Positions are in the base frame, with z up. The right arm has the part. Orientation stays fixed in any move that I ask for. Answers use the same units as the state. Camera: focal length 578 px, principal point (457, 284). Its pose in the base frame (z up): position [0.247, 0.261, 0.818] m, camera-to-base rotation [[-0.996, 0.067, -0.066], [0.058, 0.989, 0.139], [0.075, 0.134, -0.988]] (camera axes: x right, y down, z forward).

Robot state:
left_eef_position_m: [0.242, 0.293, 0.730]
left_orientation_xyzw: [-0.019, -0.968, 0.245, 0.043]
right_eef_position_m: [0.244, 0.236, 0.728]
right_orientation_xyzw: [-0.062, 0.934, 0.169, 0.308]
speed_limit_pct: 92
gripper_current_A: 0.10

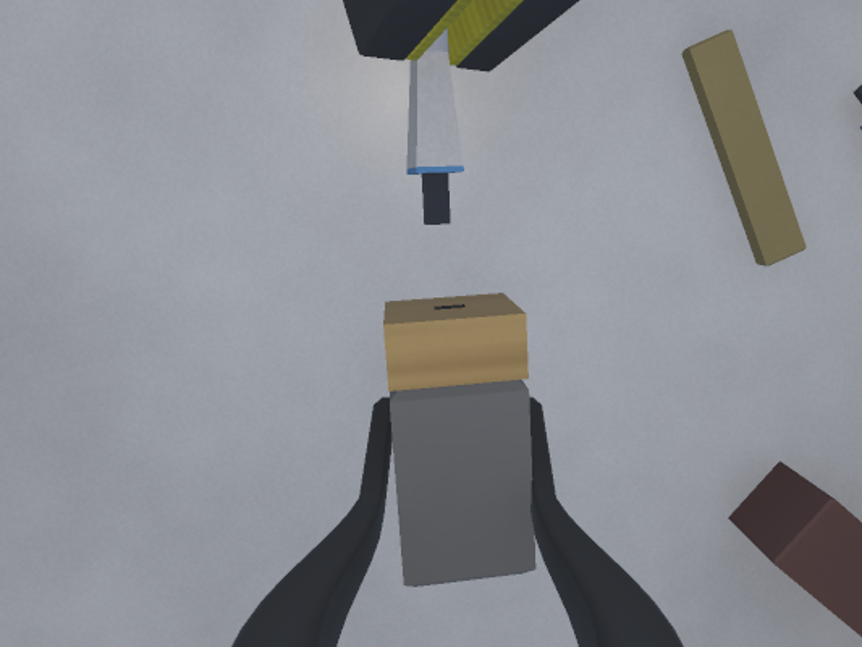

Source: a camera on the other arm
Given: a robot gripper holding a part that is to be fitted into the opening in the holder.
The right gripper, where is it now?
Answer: [0.244, 0.236, 0.728]

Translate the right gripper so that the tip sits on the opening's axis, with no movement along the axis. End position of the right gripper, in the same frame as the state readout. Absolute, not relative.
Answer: [0.243, 0.236, 0.738]
